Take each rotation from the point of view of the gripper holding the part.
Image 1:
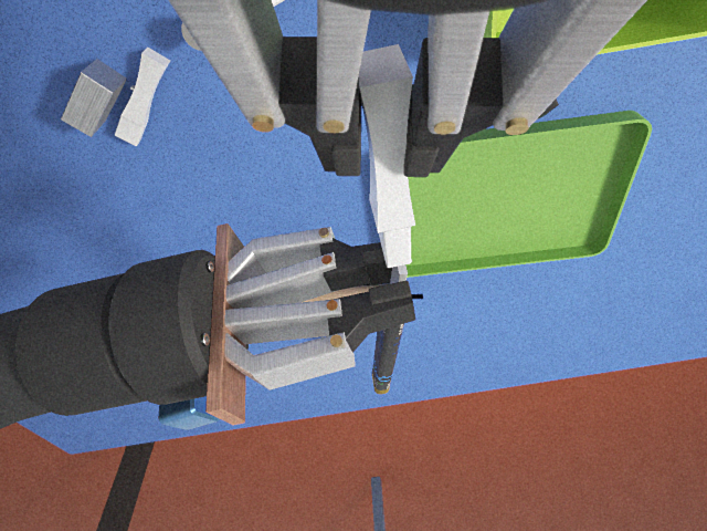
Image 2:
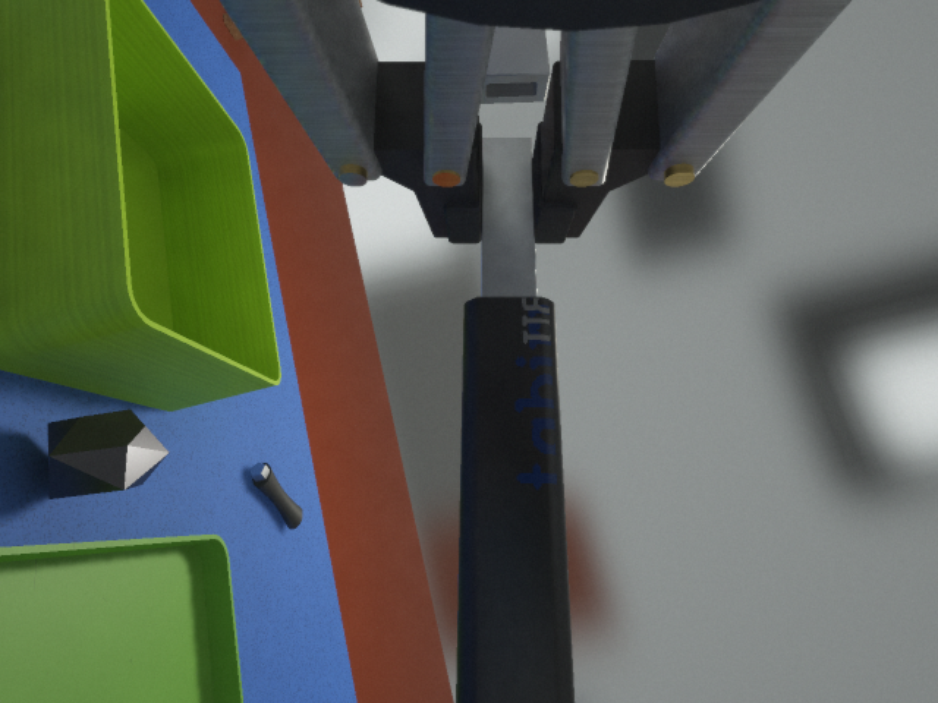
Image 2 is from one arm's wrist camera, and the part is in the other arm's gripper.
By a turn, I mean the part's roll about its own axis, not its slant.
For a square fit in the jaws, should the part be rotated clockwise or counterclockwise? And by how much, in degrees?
10° clockwise

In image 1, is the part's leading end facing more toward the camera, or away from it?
away

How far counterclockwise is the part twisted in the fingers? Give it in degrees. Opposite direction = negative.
+10
